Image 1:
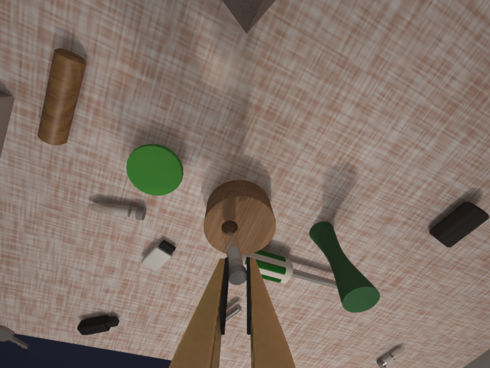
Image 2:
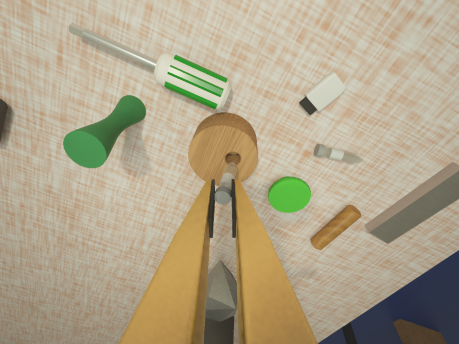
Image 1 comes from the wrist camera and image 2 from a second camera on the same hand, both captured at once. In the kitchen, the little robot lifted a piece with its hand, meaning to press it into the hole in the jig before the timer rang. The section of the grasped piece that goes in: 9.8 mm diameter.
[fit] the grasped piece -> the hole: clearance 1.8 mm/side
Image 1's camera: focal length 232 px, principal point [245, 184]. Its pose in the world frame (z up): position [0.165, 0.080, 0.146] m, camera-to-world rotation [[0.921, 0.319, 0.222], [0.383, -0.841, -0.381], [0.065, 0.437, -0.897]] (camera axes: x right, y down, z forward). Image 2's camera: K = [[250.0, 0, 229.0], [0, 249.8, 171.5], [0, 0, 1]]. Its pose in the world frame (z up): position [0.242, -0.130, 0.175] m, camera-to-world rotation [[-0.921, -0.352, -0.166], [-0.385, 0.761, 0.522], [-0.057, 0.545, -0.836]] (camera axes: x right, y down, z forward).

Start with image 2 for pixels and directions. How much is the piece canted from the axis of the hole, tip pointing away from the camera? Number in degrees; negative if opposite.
-1

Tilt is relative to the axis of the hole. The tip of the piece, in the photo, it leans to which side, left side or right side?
right

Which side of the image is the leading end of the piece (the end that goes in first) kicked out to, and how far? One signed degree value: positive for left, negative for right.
-6°

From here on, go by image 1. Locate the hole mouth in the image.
[229, 228]

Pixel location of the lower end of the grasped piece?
[229, 232]

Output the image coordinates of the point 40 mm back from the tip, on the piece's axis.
[236, 270]

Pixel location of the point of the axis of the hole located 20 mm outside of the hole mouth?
[229, 244]

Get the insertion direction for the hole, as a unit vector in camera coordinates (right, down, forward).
[-0.07, -0.44, 0.90]

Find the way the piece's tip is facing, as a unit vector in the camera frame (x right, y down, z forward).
[-0.17, -0.42, 0.89]

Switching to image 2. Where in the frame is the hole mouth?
[233, 159]

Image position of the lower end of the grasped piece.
[232, 162]

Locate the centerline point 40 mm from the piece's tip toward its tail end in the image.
[223, 192]

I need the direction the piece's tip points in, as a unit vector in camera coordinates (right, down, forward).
[0.16, -0.54, 0.82]

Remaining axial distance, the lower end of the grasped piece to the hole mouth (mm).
5.9 mm

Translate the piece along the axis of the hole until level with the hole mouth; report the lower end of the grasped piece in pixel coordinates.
[233, 159]

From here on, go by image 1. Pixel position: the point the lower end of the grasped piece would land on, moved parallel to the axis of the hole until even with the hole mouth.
[229, 228]
